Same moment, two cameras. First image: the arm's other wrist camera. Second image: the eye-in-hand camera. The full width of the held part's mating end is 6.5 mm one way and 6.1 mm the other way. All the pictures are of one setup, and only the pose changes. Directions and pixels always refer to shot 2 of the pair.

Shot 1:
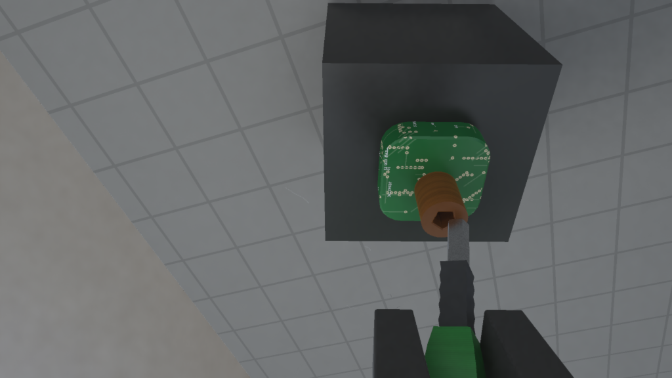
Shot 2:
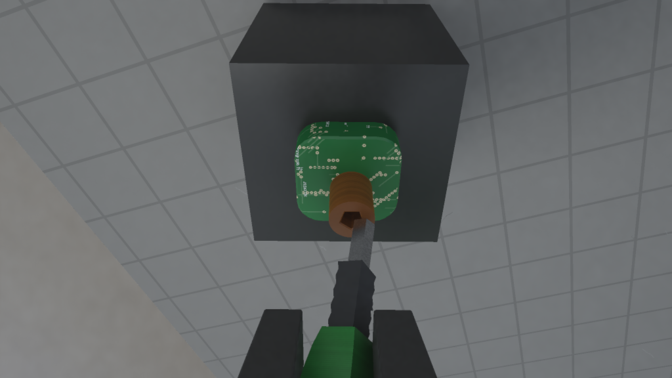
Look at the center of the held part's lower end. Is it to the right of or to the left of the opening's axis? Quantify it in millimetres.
Right, 3.6 mm

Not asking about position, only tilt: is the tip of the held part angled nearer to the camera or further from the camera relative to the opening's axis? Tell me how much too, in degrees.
Nearer, 19 degrees

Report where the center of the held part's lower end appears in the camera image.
(363, 223)

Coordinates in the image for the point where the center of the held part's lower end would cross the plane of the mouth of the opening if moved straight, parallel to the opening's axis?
(363, 219)

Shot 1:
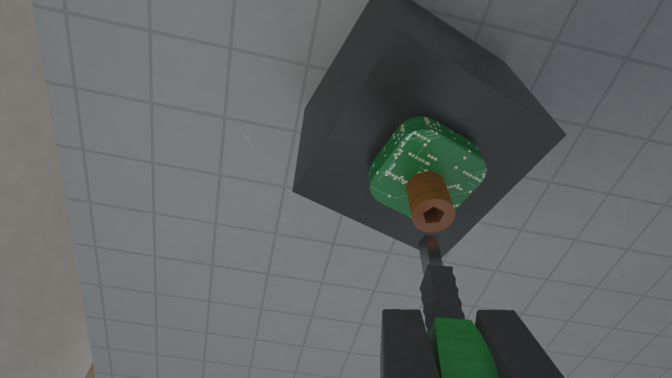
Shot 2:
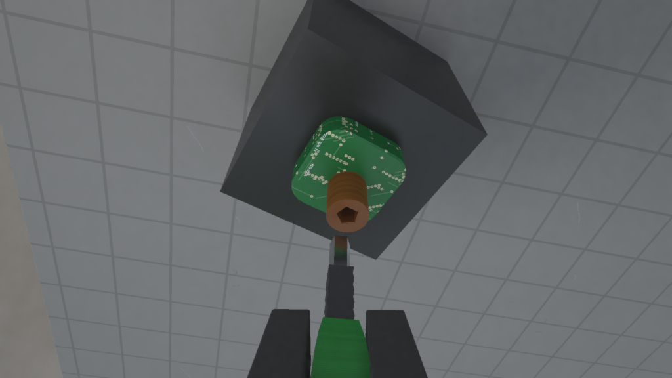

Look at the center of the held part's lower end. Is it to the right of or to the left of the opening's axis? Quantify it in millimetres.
Left, 2.5 mm

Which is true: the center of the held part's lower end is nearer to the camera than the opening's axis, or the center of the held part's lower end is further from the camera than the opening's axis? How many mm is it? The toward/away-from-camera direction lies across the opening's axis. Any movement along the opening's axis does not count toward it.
Further, 4.1 mm

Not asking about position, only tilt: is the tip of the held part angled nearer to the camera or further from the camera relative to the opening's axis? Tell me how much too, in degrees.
Nearer, 2 degrees

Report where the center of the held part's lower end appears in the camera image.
(340, 241)

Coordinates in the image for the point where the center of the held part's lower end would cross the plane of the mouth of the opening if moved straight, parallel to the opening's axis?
(340, 225)

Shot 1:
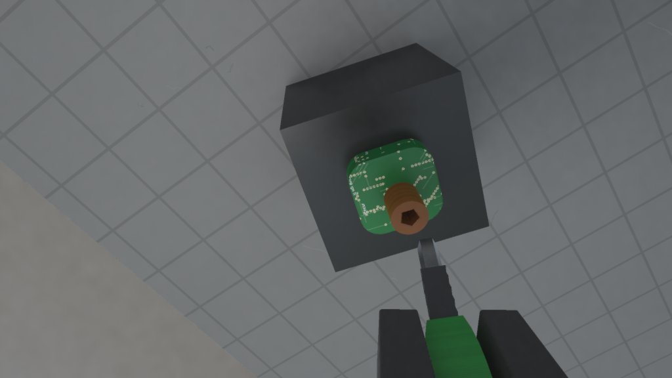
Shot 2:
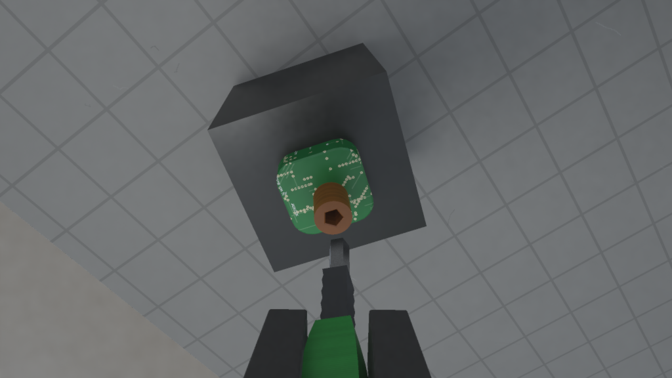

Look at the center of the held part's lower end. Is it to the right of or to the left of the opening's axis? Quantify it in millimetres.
Right, 0.7 mm

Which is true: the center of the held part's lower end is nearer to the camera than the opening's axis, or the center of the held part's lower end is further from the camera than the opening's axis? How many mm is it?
Nearer, 2.7 mm

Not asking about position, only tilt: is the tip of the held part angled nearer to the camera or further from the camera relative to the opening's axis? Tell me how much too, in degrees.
Nearer, 9 degrees

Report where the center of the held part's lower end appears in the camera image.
(338, 244)

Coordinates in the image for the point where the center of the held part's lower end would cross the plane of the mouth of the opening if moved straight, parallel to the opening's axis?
(334, 211)
